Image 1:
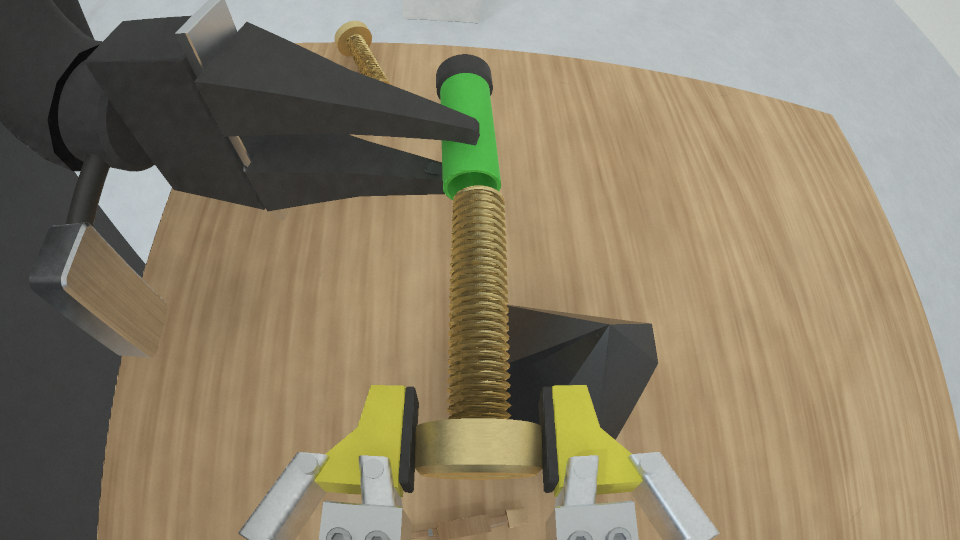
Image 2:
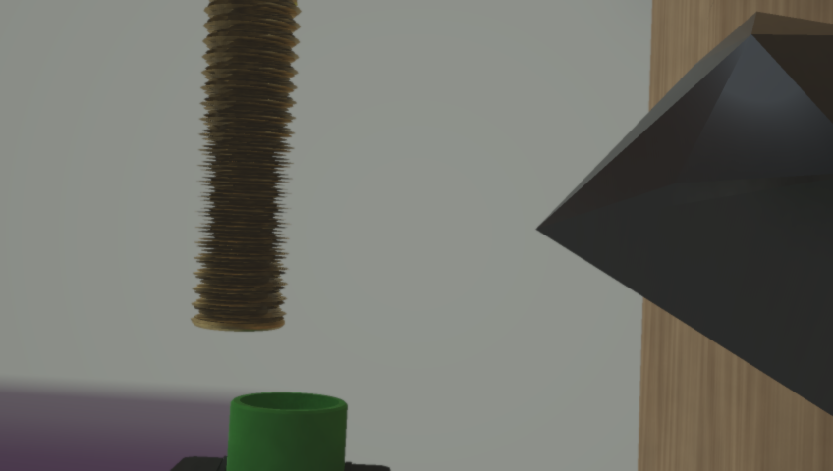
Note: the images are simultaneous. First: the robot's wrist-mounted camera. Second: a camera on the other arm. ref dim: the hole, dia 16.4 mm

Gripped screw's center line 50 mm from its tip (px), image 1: [478, 361]
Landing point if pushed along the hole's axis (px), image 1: [476, 169]
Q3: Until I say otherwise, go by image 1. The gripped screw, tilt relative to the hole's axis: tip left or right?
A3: Right
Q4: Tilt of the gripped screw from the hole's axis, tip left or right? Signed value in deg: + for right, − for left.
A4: 3.9
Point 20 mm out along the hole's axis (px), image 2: [296, 280]
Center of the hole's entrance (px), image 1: [472, 187]
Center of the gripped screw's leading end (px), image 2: [238, 324]
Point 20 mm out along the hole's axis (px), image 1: [476, 239]
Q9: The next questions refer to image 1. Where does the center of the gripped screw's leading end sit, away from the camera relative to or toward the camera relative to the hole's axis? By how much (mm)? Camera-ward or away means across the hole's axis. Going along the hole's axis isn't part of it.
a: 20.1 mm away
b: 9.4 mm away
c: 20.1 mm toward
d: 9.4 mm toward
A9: d
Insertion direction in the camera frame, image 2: [-0.05, 1.00, -0.04]
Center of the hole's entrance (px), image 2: [289, 401]
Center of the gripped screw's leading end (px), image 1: [478, 200]
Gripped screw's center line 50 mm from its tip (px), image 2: [252, 26]
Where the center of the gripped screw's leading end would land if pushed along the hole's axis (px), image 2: [234, 397]
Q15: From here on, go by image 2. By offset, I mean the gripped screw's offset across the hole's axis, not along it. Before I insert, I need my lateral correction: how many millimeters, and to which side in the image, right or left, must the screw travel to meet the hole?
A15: 9.1 mm, right
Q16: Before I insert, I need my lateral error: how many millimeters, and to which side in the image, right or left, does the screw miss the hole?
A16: 9.1 mm, left
